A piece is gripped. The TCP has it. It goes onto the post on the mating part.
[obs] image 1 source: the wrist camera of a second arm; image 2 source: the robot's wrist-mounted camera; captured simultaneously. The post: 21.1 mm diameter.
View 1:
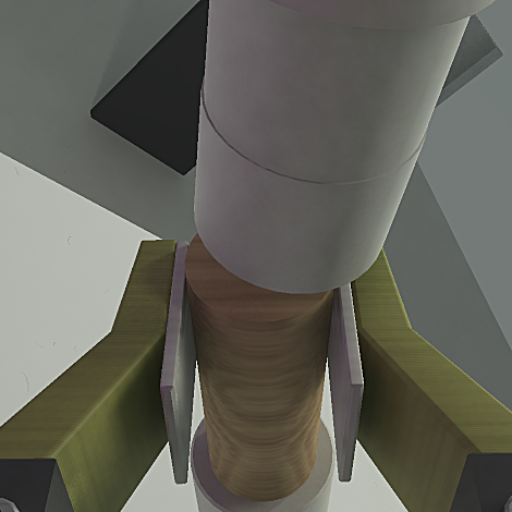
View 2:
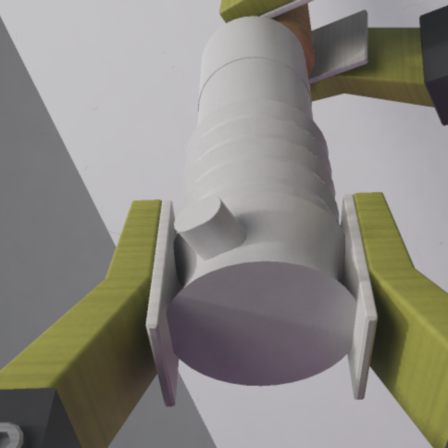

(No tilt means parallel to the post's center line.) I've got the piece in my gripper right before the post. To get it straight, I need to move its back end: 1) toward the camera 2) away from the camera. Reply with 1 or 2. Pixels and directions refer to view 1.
2
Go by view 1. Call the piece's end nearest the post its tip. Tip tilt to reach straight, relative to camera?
4° toward the camera.
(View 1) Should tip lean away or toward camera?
toward
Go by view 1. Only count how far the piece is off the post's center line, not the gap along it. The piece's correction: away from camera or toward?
Toward the camera.
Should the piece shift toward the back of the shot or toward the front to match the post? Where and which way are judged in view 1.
Toward the front
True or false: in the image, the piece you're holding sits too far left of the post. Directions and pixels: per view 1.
False
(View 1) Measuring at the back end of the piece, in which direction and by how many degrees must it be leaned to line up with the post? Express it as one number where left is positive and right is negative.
+7°
